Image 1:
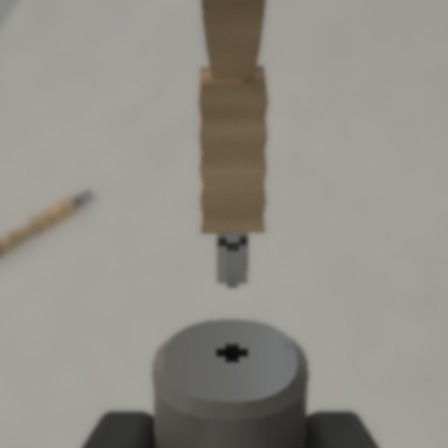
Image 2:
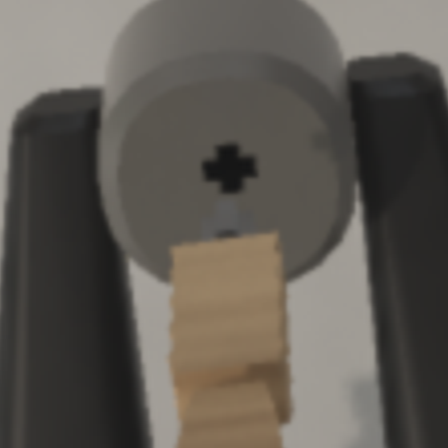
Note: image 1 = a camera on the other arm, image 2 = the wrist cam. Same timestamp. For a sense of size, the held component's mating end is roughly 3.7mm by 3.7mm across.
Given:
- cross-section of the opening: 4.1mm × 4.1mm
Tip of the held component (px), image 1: [232, 280]
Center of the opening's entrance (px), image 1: [232, 352]
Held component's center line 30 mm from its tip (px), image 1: [232, 39]
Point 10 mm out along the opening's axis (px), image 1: [232, 285]
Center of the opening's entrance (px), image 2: [229, 168]
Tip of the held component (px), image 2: [229, 222]
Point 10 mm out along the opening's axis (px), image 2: [230, 226]
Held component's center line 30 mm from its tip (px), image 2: [231, 429]
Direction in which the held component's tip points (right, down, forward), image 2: [0.00, -0.52, 0.86]
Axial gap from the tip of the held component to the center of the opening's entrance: 0.010 m
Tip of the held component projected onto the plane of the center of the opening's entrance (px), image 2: [228, 162]
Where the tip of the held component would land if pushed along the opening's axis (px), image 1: [232, 350]
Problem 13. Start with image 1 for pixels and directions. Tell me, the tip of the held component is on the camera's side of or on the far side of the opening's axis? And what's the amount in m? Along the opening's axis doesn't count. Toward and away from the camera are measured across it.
Far side, 0.001 m
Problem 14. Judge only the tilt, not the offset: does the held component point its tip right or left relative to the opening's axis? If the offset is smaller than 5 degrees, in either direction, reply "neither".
neither
